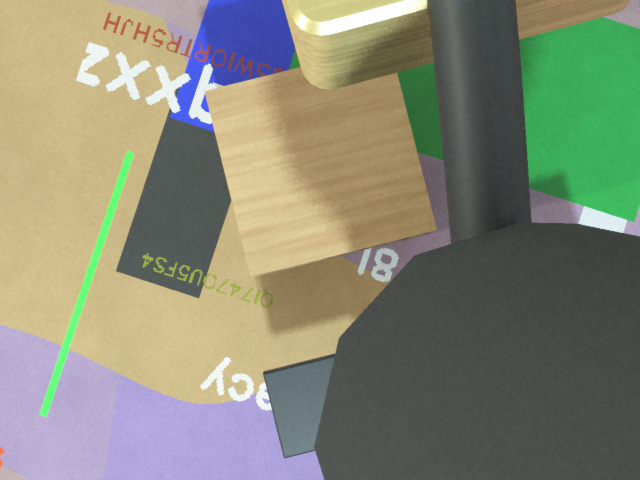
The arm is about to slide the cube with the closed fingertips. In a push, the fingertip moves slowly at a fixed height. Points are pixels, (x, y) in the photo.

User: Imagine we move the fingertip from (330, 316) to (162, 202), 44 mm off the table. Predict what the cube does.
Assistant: It slides, and turns clockwise by about 35° (seen from above).
